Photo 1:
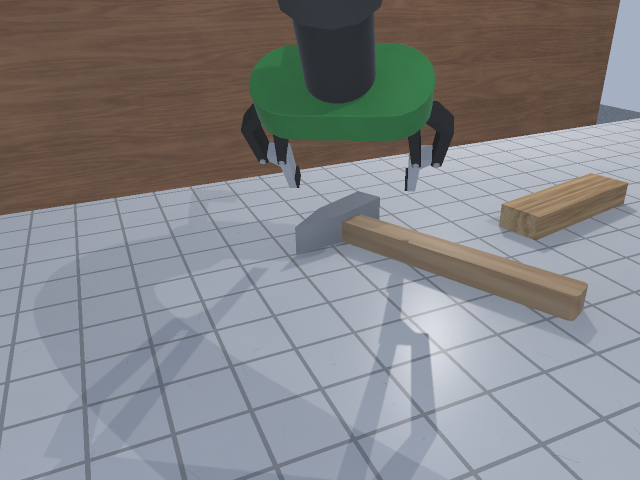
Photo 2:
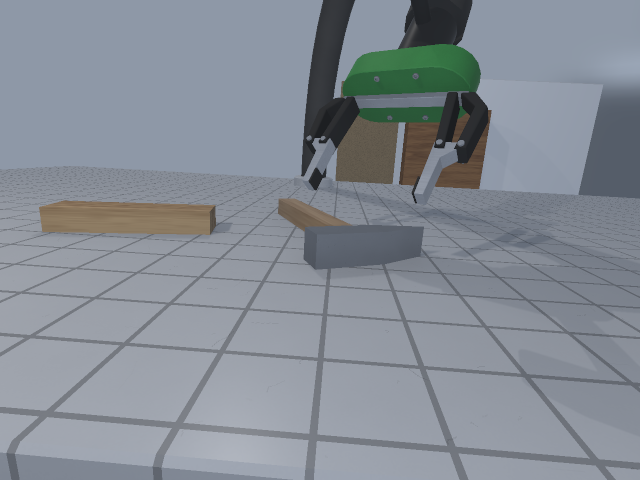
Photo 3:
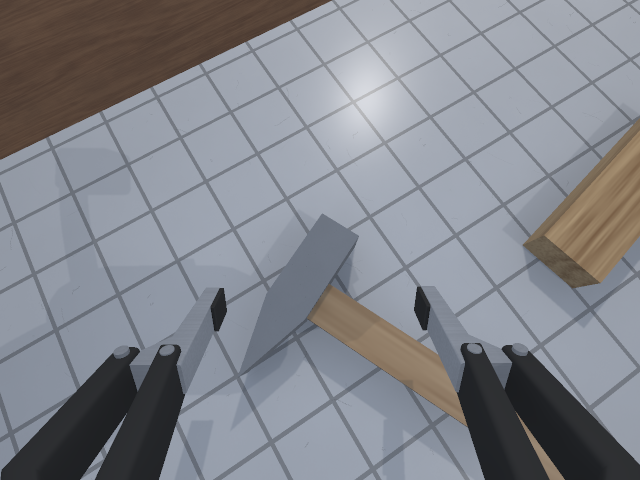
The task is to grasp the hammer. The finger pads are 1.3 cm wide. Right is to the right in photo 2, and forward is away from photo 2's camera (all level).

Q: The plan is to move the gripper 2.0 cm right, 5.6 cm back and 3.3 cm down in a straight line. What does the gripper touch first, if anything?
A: The hammer
